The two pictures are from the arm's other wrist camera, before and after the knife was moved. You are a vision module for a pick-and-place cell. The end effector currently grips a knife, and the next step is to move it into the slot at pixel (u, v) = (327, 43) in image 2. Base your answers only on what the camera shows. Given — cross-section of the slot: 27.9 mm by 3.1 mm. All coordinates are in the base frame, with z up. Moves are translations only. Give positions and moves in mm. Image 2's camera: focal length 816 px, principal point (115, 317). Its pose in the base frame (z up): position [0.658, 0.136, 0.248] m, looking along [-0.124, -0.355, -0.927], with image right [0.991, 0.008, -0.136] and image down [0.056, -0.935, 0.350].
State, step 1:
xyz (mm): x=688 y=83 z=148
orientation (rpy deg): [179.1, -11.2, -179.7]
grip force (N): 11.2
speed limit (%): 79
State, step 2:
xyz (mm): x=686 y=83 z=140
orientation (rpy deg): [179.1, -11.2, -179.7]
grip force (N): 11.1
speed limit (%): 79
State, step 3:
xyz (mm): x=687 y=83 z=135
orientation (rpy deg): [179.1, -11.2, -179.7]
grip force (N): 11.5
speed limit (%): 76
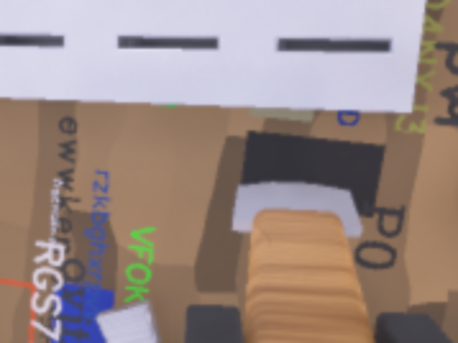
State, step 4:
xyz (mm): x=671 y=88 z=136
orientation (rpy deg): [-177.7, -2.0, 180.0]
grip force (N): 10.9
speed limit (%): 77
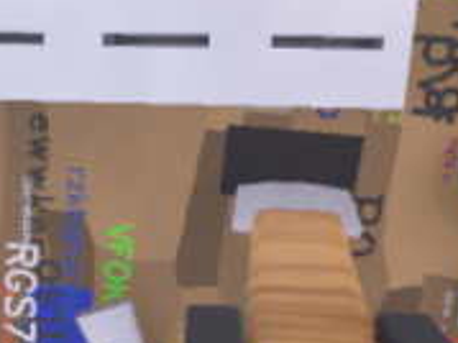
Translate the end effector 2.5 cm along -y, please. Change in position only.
x=0 y=-25 z=0
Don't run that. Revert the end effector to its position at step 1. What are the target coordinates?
x=688 y=83 z=148
